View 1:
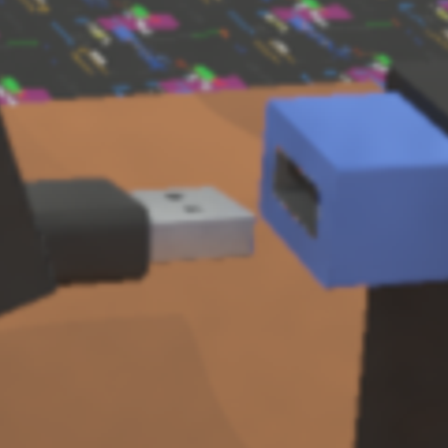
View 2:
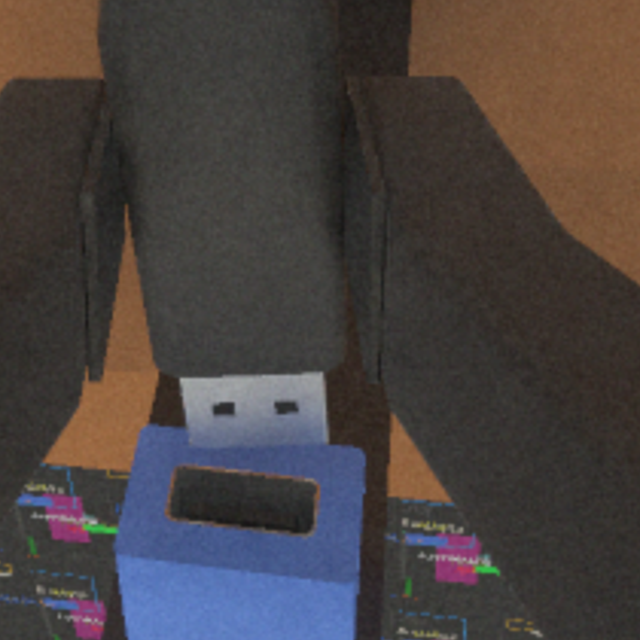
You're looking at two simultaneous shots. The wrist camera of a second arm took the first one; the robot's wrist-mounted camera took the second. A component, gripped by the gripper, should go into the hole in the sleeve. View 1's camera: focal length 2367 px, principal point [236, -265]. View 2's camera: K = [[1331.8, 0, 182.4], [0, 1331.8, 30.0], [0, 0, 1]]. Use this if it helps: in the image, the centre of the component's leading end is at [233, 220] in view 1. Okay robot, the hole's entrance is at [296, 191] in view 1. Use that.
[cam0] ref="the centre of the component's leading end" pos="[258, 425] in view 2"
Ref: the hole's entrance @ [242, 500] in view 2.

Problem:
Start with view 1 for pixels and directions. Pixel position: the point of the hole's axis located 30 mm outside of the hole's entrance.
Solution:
[20, 210]
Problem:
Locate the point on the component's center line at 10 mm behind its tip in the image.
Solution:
[144, 226]
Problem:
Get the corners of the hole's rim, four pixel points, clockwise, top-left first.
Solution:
[276, 145], [319, 190], [316, 238], [273, 192]
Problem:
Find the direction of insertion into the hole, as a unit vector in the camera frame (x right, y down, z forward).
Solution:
[0.94, 0.00, 0.34]
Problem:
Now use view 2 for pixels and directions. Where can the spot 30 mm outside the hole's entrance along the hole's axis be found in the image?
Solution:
[234, 268]
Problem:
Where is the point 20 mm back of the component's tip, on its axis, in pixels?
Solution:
[243, 274]
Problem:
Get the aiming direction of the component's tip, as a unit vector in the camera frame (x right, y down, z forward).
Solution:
[0.10, 0.78, 0.62]
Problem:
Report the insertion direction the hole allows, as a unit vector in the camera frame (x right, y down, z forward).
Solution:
[0.05, 0.79, 0.61]
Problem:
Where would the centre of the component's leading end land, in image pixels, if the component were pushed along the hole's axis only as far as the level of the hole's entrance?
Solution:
[259, 469]
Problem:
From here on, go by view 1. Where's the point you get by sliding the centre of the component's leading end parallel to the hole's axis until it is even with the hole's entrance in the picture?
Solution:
[290, 216]
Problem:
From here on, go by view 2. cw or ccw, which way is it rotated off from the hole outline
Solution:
ccw
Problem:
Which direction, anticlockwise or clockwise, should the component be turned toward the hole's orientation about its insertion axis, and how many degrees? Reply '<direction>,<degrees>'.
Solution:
clockwise,8
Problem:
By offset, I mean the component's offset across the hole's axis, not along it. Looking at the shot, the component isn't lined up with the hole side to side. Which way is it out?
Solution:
Right
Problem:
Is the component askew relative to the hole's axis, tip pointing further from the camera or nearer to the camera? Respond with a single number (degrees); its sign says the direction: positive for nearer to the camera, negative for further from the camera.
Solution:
-1
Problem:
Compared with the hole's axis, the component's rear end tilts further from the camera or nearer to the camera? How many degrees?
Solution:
1 degree nearer
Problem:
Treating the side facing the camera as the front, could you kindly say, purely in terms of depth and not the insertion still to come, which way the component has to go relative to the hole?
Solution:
Toward the front
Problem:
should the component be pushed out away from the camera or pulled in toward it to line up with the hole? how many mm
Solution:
pulled in toward the camera, 3.1 mm
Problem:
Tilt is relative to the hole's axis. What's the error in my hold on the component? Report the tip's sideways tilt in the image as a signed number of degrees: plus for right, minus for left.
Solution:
3°
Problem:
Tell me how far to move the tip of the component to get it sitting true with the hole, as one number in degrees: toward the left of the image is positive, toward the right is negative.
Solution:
3°
